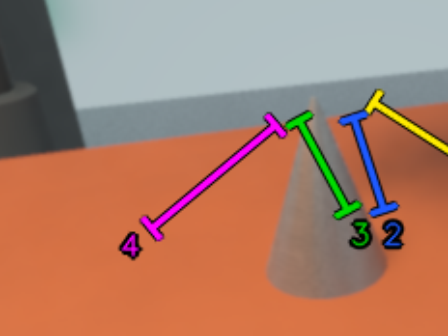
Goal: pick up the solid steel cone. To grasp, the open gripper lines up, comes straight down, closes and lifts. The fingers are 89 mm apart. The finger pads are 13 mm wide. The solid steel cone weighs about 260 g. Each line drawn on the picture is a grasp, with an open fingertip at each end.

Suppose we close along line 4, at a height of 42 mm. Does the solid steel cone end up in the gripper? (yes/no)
no
